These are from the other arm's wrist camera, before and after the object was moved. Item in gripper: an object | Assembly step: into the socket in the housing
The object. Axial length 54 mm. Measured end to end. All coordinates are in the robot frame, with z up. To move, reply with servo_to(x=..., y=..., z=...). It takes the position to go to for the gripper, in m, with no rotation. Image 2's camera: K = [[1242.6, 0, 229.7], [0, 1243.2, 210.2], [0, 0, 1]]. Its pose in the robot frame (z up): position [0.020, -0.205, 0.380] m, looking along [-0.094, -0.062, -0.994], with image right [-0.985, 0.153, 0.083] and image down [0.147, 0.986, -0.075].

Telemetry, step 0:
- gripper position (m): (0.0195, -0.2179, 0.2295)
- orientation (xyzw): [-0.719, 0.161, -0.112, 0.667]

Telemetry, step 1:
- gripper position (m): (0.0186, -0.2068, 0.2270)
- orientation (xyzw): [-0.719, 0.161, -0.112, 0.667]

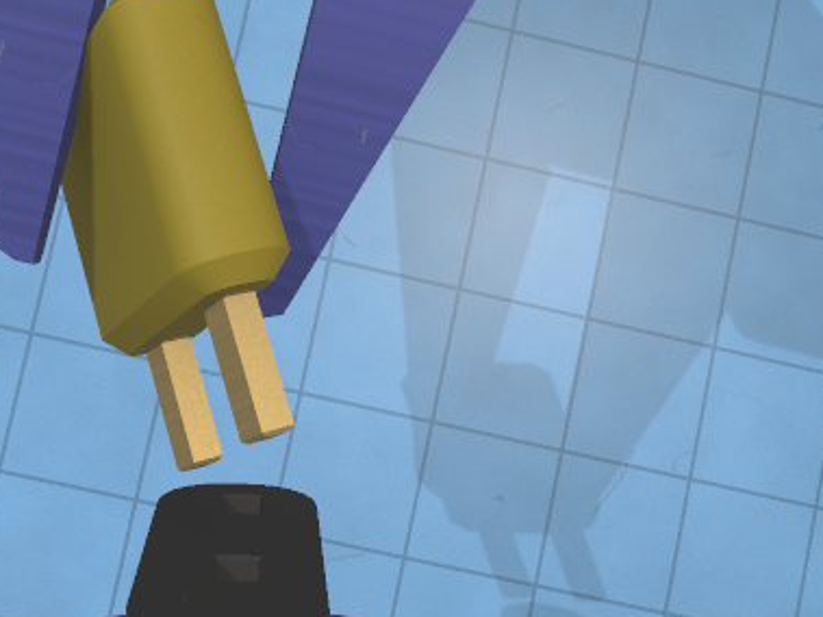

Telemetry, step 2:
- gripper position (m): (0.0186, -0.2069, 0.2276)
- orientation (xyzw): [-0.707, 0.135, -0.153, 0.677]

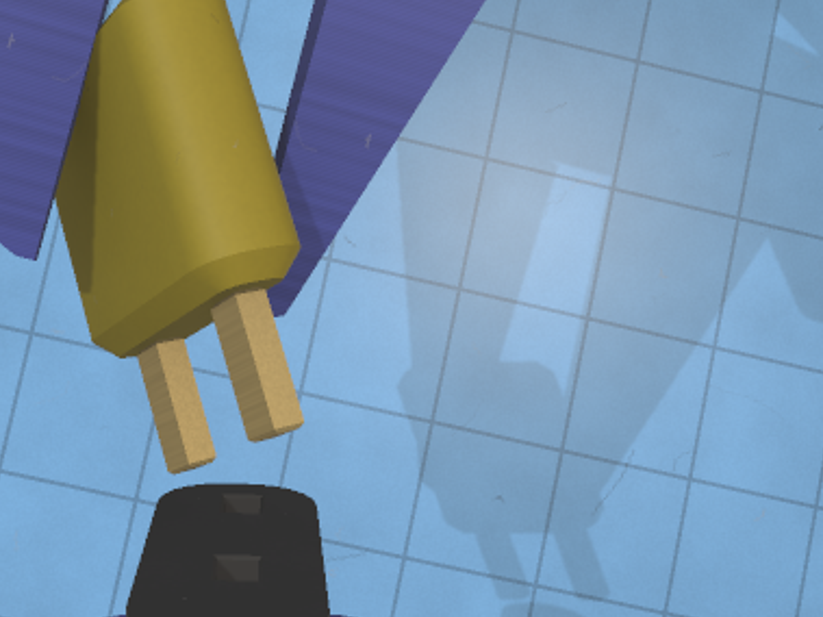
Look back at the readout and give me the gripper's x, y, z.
(0.0186, -0.2069, 0.2276)

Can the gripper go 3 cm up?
servo_to(x=0.0186, y=-0.2069, z=0.2576)

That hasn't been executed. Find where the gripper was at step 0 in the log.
(0.0195, -0.2179, 0.2295)

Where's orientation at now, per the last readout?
[-0.707, 0.135, -0.153, 0.677]
